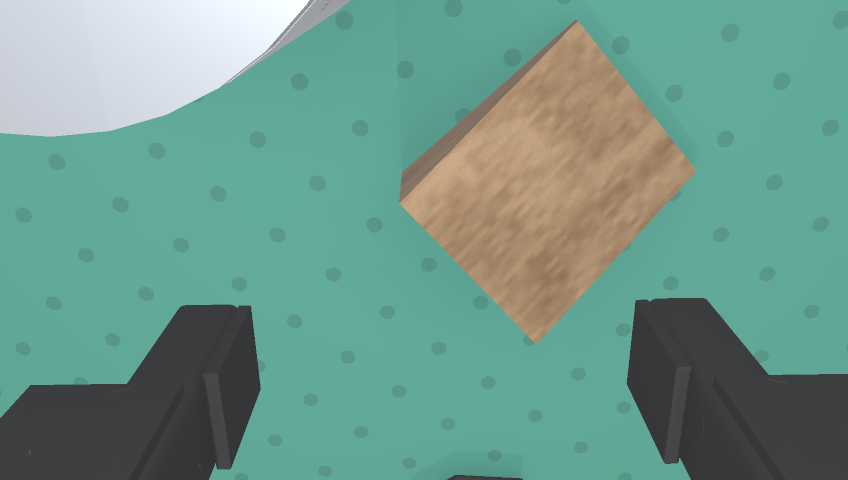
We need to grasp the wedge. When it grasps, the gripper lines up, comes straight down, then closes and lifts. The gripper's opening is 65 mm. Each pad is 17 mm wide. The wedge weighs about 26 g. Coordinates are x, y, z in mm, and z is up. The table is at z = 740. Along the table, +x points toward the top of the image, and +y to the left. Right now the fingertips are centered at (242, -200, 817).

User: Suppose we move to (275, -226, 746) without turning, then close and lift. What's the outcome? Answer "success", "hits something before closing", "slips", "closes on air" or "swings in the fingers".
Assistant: slips

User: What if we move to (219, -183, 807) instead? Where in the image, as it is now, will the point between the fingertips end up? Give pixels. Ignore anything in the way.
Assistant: (357, 417)

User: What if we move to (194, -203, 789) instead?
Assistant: (452, 462)

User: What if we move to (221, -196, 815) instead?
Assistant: (424, 437)

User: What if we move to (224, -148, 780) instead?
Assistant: (216, 332)

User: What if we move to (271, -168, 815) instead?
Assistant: (249, 179)

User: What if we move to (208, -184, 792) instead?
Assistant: (368, 419)

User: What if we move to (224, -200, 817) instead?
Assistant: (442, 427)
